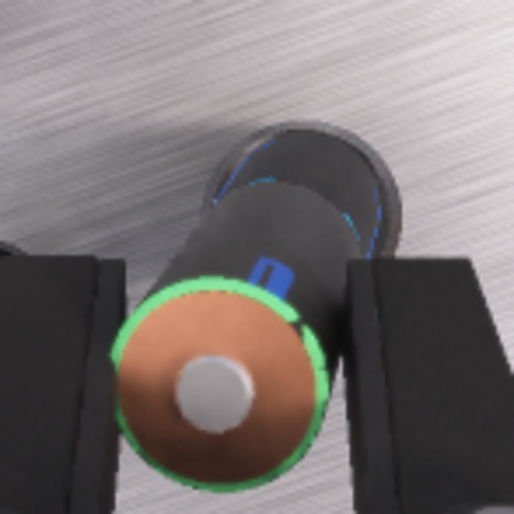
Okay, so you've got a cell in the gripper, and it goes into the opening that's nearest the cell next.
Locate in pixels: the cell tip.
[304, 205]
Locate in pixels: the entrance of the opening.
[301, 219]
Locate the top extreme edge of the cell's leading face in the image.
[304, 131]
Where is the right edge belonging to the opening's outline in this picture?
[391, 218]
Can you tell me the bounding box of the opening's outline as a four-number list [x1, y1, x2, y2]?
[212, 131, 390, 305]
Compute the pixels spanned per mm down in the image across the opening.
10.3
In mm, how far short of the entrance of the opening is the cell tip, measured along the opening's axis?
Hard to tell when looking along the axis: roughly 0 to 10 mm. A look from the side would help.
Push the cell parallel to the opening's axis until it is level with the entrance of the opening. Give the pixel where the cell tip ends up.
[303, 201]
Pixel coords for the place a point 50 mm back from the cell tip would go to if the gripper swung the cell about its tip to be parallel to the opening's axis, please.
[335, 387]
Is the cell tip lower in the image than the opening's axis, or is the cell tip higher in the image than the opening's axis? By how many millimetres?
Higher, 2 mm
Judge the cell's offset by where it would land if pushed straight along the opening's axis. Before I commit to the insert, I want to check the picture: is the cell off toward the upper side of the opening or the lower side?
It's off toward the upper side in the picture.
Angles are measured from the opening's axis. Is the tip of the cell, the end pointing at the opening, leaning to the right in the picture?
Yes
